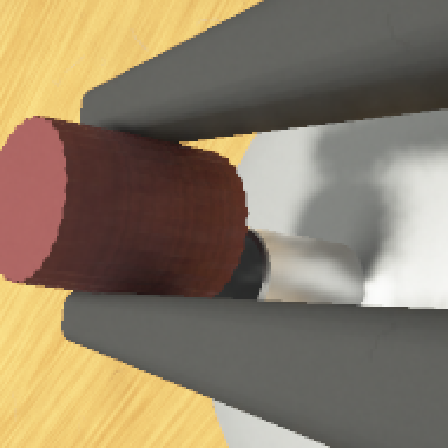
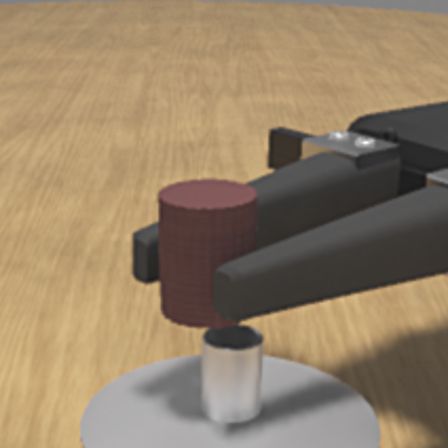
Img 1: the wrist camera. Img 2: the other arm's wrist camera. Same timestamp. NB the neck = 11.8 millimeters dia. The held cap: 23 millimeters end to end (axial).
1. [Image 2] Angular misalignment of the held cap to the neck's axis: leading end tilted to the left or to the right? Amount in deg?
Right, 1°
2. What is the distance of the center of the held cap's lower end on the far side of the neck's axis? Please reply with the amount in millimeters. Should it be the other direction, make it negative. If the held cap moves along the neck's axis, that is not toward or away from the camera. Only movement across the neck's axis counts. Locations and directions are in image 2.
2.2
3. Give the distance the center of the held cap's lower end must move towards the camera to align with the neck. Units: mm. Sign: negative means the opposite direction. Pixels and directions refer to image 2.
2.2
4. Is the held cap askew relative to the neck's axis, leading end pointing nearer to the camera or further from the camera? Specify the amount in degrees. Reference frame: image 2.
0°
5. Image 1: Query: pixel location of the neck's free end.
[236, 276]
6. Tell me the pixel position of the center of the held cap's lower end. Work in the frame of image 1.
[199, 227]
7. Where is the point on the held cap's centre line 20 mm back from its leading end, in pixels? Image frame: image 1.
[50, 203]
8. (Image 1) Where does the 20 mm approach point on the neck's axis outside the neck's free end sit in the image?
[93, 257]
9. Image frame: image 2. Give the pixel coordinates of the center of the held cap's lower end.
[207, 308]
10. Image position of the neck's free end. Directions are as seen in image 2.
[233, 336]
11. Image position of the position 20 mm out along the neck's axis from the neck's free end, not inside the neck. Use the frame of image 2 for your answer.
[236, 238]
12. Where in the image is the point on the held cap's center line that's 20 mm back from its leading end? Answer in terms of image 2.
[207, 209]
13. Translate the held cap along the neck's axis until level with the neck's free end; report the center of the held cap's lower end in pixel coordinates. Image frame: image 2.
[207, 330]
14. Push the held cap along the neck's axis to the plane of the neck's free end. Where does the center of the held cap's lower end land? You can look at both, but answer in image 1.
[229, 232]
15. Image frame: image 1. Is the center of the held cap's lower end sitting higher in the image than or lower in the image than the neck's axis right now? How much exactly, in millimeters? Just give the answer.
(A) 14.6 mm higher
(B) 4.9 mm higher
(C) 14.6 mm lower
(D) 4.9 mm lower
B
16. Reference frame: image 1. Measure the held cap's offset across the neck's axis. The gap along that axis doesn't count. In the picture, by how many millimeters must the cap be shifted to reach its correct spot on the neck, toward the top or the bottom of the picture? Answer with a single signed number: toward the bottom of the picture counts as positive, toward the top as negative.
+4.9 mm
